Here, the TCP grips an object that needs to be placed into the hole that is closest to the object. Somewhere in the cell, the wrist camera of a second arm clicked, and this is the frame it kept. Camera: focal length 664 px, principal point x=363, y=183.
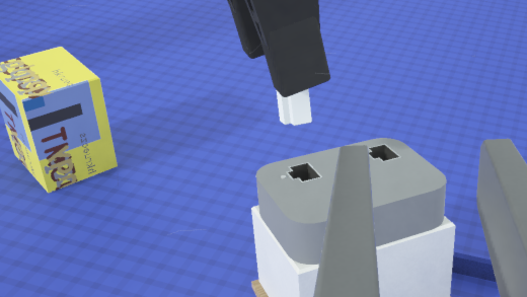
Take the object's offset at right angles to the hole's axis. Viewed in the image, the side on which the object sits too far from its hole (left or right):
Left
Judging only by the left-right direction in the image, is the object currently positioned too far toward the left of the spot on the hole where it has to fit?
Yes
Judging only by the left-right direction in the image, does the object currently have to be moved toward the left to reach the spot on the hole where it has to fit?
No
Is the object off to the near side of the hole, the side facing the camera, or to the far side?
near
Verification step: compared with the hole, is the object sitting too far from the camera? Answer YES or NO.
NO
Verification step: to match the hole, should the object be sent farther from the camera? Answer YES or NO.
YES
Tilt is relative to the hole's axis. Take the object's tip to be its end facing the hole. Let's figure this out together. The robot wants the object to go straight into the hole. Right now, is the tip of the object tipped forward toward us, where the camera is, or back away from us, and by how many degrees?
Forward toward us, 8.9 degrees.
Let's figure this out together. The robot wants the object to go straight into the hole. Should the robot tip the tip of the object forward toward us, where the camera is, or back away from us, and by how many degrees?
Back away from us, 8.9 degrees.
